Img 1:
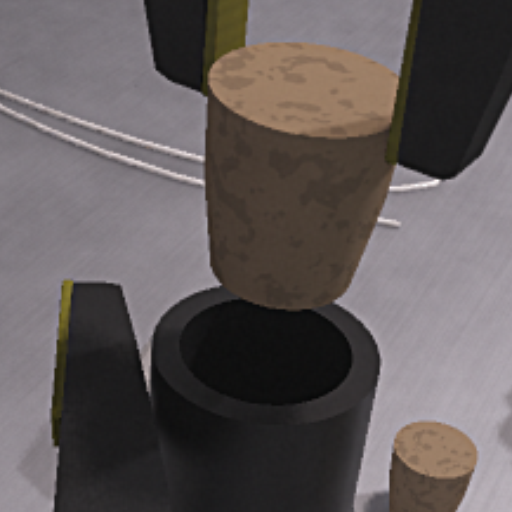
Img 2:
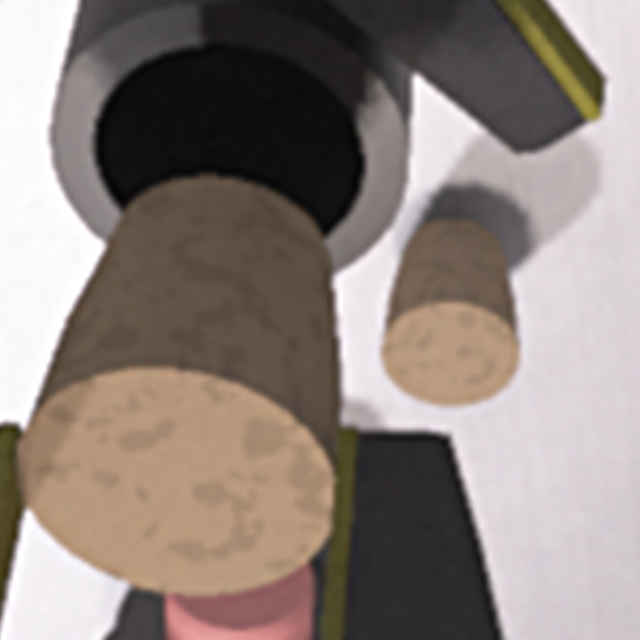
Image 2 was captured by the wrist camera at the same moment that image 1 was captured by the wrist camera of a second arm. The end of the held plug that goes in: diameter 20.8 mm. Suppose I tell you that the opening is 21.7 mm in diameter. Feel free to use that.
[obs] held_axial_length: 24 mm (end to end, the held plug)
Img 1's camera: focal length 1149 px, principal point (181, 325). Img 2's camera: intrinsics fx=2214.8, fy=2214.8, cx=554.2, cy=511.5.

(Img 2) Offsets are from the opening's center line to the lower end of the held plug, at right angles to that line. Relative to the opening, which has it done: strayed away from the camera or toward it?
away
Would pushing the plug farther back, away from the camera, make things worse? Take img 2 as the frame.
Yes
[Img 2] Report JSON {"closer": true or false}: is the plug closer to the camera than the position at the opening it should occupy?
{"closer": false}
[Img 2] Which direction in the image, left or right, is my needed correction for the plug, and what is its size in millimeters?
Left, 1 mm
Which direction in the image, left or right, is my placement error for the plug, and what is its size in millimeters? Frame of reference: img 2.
Right, 1 mm
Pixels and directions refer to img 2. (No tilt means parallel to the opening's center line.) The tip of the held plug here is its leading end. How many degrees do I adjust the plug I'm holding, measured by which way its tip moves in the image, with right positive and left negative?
-2°
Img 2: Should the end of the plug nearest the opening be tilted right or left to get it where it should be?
left
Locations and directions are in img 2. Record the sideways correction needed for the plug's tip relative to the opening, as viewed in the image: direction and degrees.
Left, 2°
